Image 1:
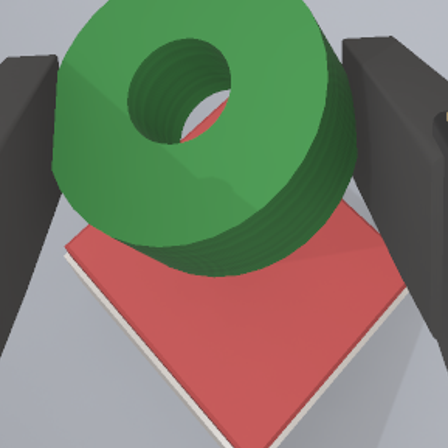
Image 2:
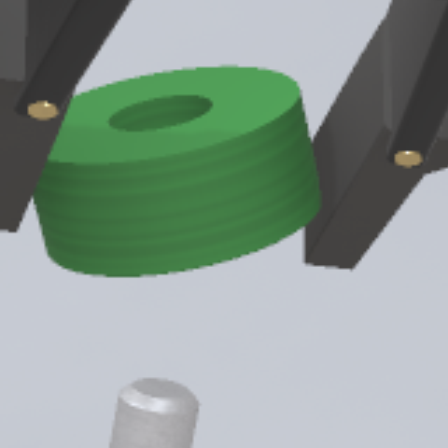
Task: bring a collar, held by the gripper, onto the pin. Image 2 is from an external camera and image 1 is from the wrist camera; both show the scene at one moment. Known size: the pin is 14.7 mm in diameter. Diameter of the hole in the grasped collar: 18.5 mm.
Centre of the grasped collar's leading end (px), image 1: [226, 136]
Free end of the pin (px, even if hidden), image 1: [231, 185]
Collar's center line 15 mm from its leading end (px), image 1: [194, 105]
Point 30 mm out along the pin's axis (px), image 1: [233, 133]
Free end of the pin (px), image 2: [161, 388]
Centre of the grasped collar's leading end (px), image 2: [186, 223]
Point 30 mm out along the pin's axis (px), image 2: [188, 239]
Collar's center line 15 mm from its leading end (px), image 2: [168, 147]
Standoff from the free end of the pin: 33.7 mm
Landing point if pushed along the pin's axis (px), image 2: [155, 392]
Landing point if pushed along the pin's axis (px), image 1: [226, 195]
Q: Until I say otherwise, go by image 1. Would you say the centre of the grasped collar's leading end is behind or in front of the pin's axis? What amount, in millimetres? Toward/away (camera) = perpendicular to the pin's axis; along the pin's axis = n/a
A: 2.2 mm in front
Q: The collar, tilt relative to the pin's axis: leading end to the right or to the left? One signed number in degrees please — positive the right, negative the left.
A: 21
